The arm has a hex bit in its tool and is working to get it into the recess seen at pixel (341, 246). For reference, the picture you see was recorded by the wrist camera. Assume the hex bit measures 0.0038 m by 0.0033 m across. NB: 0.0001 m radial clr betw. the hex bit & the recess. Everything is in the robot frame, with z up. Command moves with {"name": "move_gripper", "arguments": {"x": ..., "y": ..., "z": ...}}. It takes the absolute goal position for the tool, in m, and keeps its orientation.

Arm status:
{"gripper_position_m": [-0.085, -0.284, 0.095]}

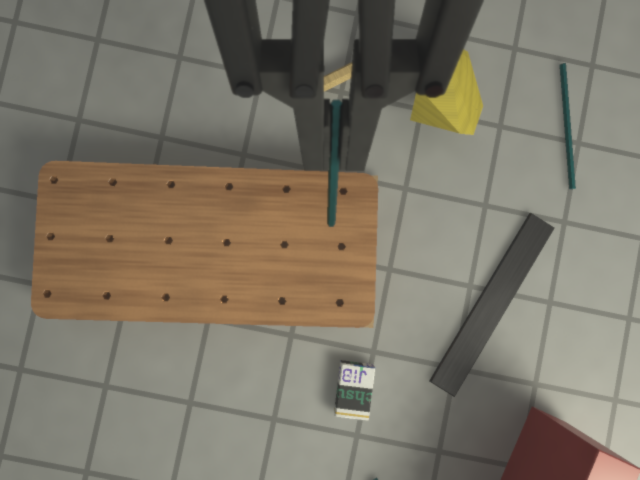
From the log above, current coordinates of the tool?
[-0.085, -0.284, 0.095]

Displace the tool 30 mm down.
{"name": "move_gripper", "arguments": {"x": -0.085, "y": -0.284, "z": 0.065}}
